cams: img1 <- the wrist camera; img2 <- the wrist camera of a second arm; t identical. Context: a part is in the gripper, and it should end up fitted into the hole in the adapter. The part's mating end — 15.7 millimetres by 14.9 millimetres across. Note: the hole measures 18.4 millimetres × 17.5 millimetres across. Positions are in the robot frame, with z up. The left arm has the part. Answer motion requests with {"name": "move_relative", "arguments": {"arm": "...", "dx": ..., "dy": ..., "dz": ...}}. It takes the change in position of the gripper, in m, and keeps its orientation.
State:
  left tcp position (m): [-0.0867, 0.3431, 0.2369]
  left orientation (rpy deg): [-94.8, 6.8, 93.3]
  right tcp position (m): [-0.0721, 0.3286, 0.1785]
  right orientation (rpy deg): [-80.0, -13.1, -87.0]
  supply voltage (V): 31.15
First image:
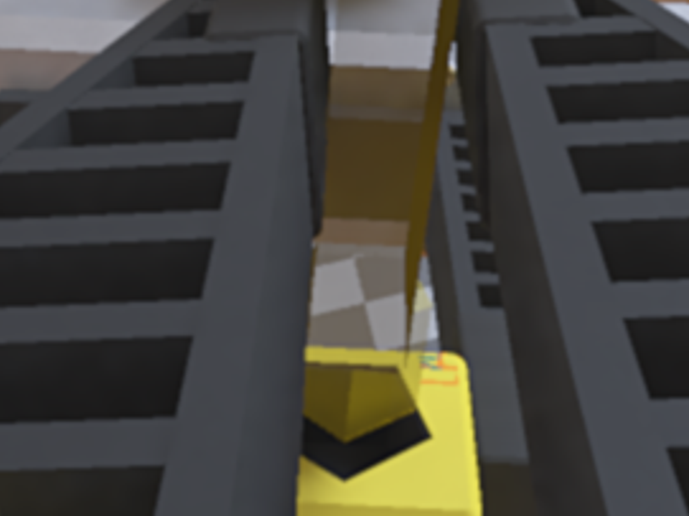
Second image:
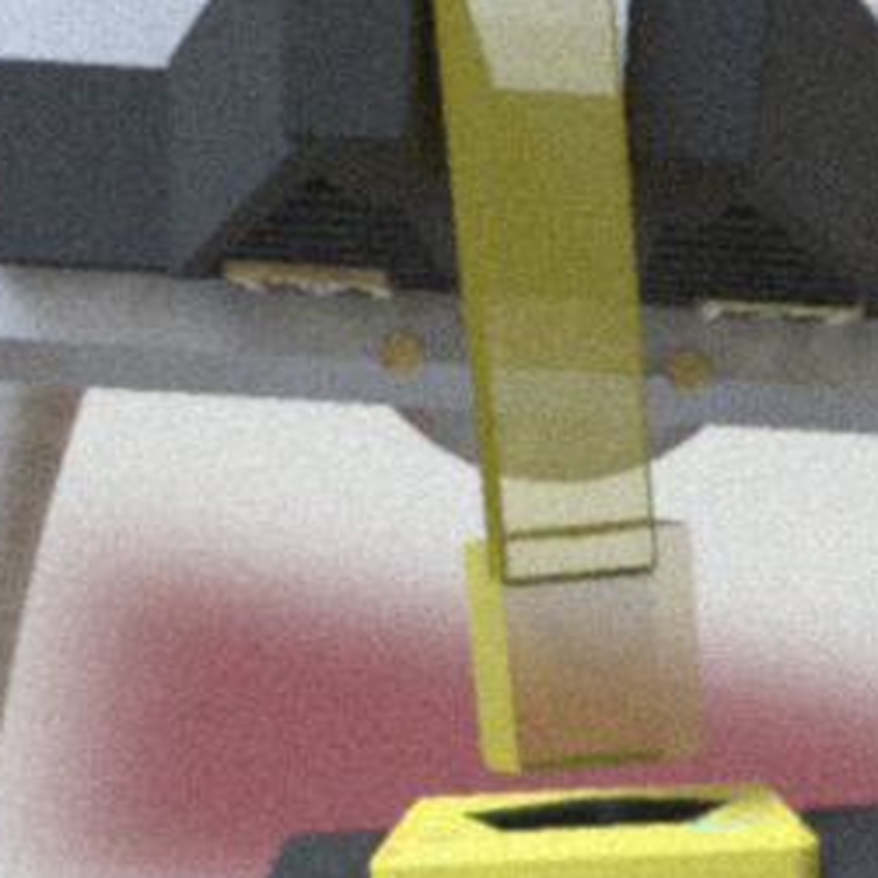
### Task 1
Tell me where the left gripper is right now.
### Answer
[-0.0867, 0.3431, 0.2369]
